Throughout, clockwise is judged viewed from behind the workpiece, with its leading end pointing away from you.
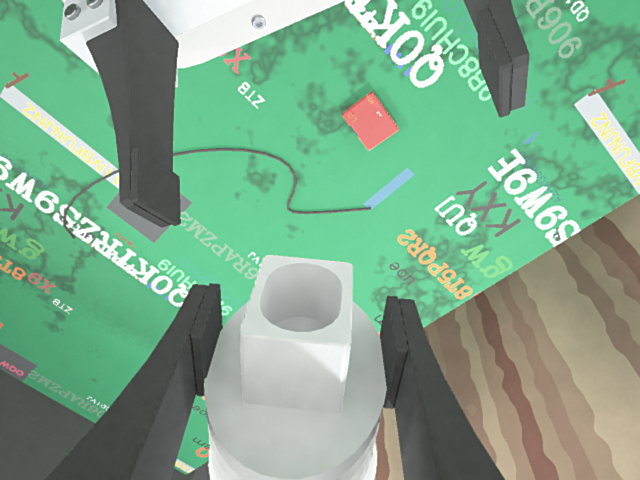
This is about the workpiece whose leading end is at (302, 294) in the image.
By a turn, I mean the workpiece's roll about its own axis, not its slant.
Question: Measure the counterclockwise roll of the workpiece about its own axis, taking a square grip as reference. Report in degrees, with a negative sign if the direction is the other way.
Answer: +3.2
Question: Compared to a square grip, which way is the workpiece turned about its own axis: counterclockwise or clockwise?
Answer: counterclockwise
